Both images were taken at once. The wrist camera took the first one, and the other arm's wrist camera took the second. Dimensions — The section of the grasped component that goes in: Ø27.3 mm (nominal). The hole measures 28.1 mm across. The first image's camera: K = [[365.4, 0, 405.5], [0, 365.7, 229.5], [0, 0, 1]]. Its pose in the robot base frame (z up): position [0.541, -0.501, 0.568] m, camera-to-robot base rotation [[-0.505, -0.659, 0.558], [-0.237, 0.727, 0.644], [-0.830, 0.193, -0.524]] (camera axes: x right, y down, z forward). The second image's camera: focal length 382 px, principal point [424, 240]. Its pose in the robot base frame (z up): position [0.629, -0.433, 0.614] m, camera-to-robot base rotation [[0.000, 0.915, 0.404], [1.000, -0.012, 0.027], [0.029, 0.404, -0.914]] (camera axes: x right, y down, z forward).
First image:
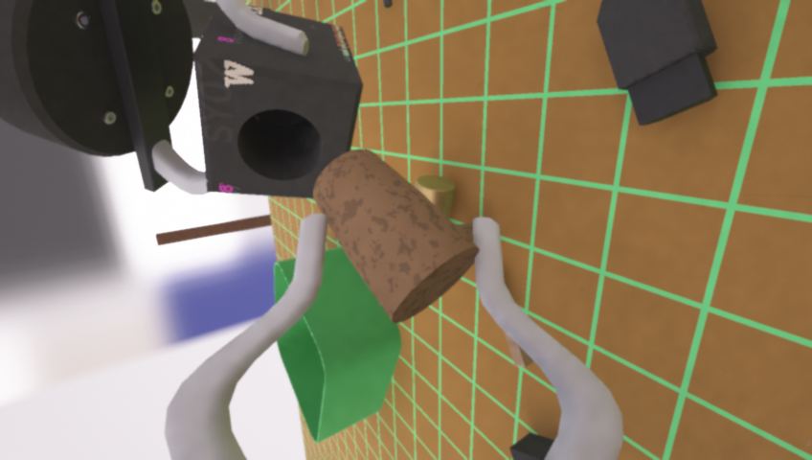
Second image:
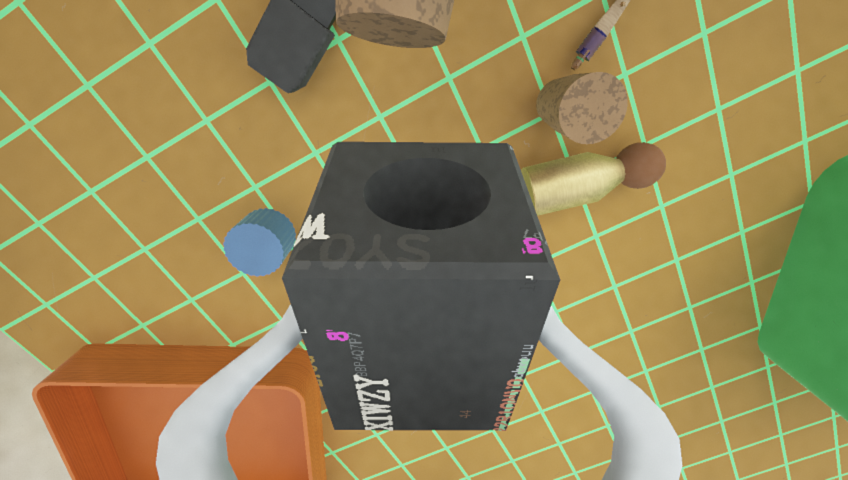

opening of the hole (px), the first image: [281, 147]
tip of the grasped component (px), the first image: [347, 179]
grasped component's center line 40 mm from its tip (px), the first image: [431, 279]
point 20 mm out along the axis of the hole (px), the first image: [281, 181]
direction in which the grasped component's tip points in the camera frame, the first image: [-0.61, -0.70, 0.37]
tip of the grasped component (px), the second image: [391, 32]
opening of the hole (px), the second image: [427, 189]
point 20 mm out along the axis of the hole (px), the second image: [428, 99]
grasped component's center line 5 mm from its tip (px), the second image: [394, 6]
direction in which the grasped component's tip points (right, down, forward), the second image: [-0.12, 0.97, 0.23]
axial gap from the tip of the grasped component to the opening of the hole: 27.0 mm
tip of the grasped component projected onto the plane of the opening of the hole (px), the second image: [396, 149]
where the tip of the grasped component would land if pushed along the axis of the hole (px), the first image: [337, 134]

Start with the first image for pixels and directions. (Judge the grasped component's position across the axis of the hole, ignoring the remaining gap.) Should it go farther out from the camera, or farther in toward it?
Farther out from the camera, 4.4 mm.

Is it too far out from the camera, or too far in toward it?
Too far in toward the camera, 4.4 mm.

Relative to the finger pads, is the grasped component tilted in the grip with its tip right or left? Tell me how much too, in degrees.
left, 38°

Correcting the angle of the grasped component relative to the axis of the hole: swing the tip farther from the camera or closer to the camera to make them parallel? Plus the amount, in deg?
farther, 12°

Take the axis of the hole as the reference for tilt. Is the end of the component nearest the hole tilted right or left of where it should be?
left
